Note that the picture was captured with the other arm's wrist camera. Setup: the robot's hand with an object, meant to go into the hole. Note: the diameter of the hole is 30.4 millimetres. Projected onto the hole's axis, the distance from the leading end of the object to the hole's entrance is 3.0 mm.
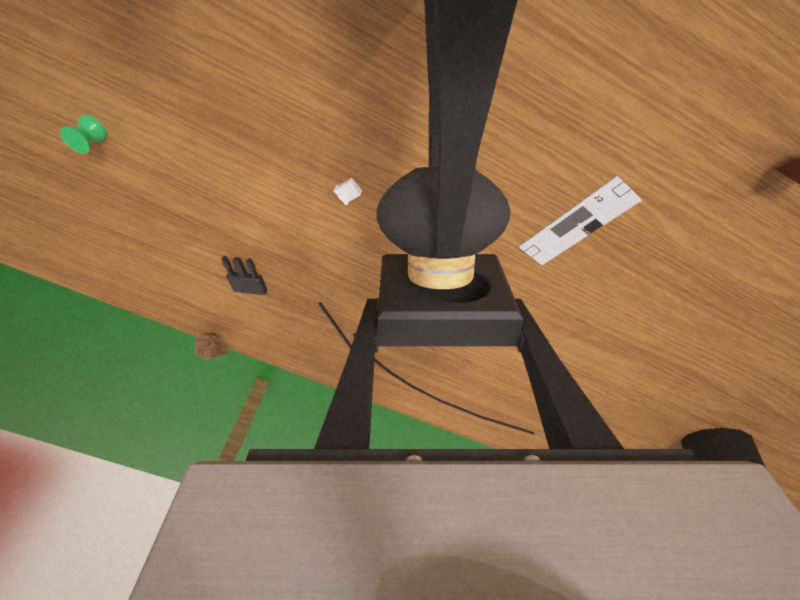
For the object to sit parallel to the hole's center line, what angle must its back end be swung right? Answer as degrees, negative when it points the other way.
2

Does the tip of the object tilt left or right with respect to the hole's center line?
Right

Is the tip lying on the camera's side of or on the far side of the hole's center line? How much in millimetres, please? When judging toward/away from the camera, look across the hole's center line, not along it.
Camera's side, 1.2 mm

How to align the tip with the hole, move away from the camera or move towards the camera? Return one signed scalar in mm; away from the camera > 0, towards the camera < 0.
1.2
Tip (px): (440, 277)
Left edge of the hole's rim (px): (424, 280)
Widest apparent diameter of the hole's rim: 66 px
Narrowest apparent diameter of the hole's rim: 35 px
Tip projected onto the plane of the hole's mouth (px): (440, 282)
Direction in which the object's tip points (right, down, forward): [0.01, 0.92, 0.40]
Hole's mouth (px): (456, 282)

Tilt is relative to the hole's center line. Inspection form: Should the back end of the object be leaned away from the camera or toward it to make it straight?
The back end should be leaned 11° toward the camera.

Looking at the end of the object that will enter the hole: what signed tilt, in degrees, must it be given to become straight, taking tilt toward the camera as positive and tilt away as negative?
-11°
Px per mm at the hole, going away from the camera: 1.1
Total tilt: 11°
